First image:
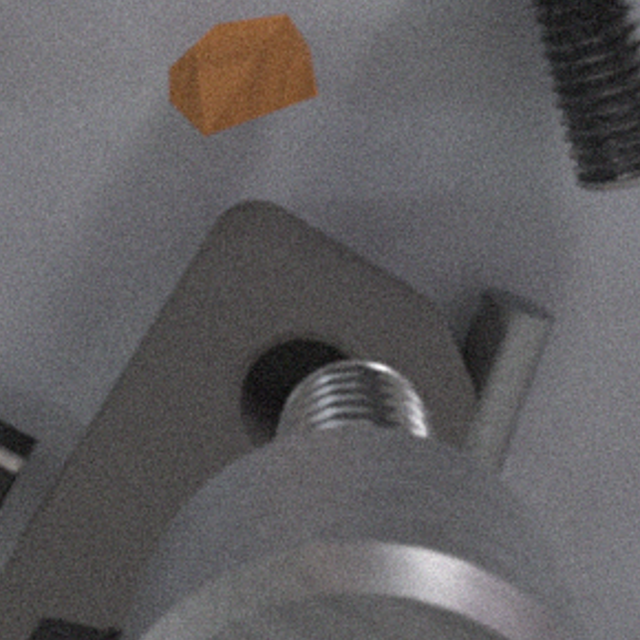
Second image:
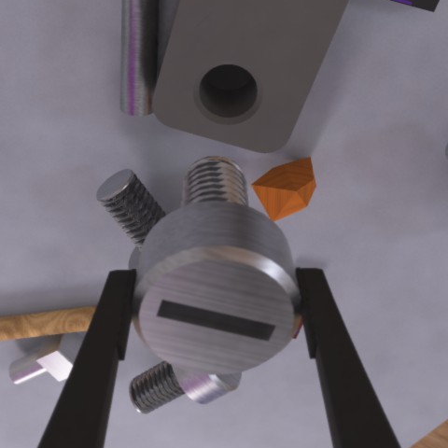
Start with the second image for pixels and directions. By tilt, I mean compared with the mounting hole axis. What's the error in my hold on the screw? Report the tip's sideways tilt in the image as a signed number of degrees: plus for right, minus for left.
-2°

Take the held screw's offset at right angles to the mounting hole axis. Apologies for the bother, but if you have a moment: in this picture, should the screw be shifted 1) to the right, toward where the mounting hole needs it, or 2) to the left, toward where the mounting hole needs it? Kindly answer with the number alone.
1

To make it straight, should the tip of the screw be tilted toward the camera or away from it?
The tip should be tilted 2° toward the camera.

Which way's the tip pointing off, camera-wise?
Away from the camera.

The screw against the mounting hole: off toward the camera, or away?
away
